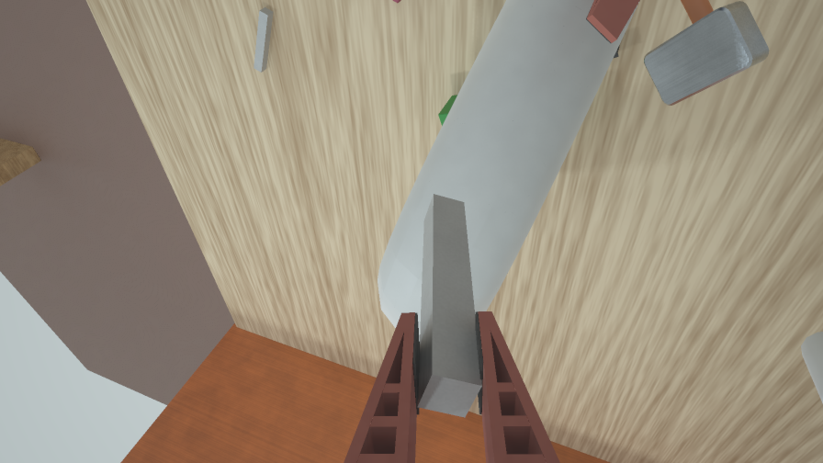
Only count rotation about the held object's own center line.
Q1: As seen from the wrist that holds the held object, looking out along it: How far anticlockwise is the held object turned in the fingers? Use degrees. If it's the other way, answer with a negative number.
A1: -19
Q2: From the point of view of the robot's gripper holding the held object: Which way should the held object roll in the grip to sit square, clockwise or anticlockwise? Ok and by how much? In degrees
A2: 19° anticlockwise
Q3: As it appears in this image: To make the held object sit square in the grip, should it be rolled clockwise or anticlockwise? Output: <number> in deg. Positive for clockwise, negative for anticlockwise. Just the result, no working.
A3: -19
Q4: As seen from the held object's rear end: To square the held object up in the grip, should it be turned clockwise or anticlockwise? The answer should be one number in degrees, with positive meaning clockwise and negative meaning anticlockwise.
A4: -19
